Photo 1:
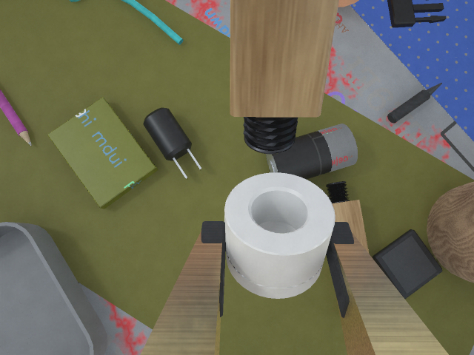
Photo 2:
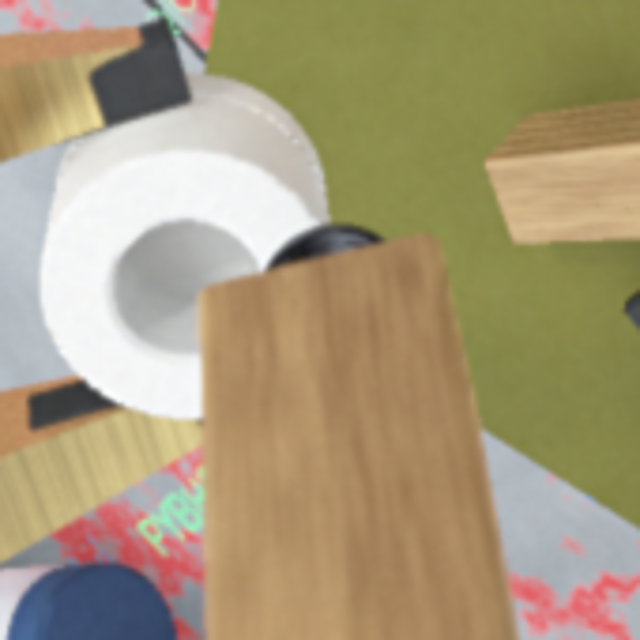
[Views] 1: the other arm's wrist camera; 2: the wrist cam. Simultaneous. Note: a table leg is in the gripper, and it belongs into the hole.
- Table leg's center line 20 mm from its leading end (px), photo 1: (273, 78)
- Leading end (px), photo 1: (269, 139)
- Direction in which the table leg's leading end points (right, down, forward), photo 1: [0.00, 0.73, 0.68]
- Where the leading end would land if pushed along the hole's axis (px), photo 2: (327, 234)
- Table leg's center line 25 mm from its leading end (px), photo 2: (347, 416)
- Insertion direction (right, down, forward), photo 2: [0.00, -0.58, 0.81]
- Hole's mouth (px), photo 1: (279, 208)

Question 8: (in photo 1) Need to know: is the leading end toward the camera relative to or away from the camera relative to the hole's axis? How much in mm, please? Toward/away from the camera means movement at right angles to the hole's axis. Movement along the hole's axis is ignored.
Away, 15.9 mm
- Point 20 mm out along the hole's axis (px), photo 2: (185, 383)
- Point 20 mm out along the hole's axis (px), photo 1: (285, 156)
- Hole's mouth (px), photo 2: (188, 292)

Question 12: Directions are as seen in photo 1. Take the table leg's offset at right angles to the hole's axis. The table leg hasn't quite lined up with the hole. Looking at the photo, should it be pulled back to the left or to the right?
It should be pulled back to the right.

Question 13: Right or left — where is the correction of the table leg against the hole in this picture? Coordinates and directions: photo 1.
Right
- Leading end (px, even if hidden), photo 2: (333, 290)
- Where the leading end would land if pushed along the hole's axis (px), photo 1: (266, 171)

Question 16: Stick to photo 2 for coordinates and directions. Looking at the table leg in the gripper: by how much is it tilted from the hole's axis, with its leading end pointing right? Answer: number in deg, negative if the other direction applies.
0

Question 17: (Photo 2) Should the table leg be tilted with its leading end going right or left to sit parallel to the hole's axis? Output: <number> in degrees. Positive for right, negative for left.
0

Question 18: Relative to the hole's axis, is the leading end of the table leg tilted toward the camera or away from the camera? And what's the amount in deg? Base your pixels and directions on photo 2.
0°
